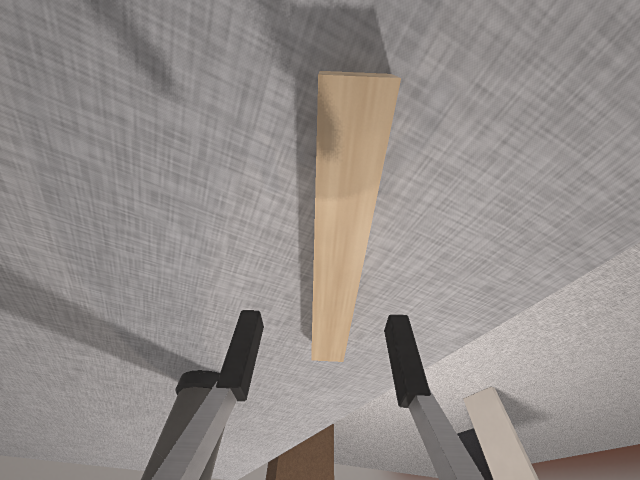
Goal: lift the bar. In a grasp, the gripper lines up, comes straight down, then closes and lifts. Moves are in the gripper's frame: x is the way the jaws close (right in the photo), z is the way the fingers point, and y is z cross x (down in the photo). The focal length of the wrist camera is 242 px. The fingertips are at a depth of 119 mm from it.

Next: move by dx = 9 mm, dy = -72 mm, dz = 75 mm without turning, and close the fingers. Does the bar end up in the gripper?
Yes

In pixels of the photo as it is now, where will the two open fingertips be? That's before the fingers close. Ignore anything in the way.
(289, 125) and (400, 126)

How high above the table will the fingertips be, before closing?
6 mm

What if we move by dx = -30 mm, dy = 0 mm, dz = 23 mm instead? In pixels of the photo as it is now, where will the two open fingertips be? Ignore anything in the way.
(218, 282) and (325, 285)

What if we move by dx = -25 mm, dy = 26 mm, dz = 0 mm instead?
(225, 344) and (332, 347)
